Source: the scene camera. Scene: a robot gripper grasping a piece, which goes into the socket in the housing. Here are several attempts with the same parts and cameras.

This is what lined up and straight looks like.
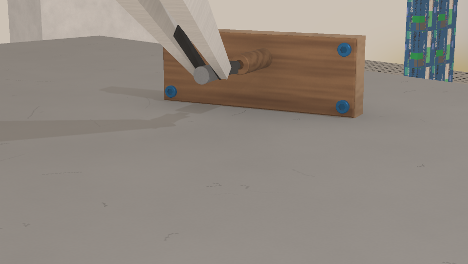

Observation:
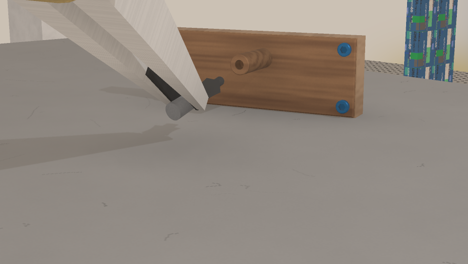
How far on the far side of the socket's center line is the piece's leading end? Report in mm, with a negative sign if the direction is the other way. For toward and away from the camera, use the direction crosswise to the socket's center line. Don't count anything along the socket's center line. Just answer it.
-2.3
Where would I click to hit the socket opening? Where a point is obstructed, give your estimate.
(239, 64)
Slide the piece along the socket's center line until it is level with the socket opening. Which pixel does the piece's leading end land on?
(245, 72)

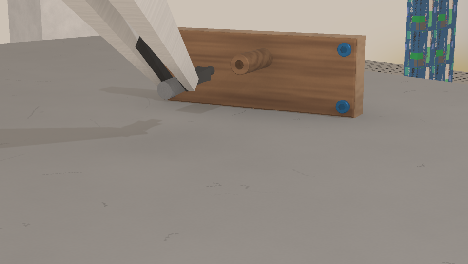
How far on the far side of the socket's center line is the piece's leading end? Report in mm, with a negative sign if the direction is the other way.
3.5
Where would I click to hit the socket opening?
(239, 64)
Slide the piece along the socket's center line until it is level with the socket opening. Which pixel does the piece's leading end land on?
(232, 64)

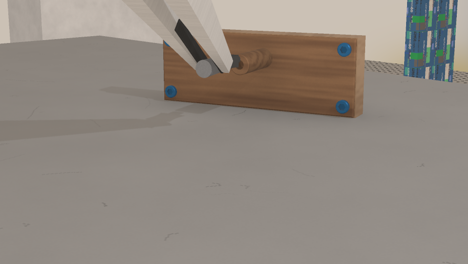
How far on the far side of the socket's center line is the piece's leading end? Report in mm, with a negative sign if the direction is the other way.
-0.8
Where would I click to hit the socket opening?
(239, 64)
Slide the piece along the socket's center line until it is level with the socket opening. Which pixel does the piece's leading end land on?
(239, 58)

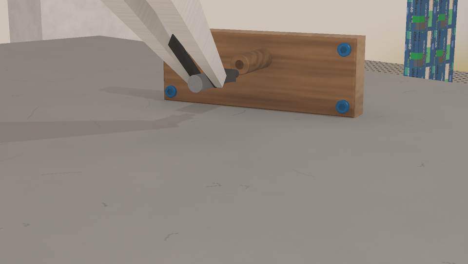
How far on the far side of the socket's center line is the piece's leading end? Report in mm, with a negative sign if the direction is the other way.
1.7
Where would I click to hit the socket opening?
(239, 64)
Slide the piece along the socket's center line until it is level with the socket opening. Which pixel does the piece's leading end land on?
(238, 72)

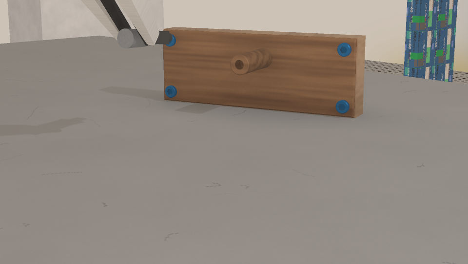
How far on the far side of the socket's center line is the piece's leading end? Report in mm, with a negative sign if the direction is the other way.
12.6
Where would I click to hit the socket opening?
(239, 64)
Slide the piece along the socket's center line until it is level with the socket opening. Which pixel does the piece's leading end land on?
(208, 30)

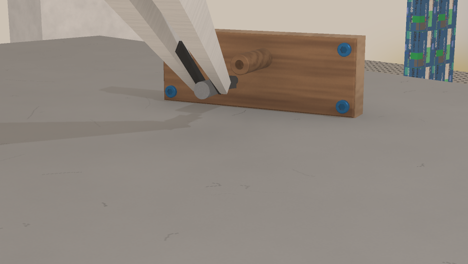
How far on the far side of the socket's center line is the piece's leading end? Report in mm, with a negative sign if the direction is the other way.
4.6
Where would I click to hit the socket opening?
(239, 64)
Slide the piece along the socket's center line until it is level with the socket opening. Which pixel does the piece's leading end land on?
(235, 79)

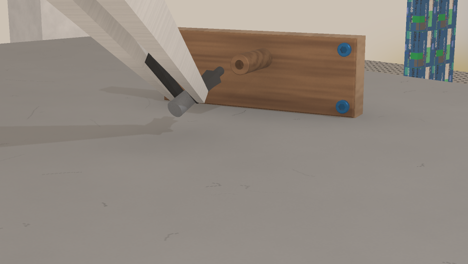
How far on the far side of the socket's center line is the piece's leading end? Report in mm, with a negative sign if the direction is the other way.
3.0
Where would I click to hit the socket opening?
(239, 64)
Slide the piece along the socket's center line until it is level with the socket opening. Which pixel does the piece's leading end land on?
(234, 66)
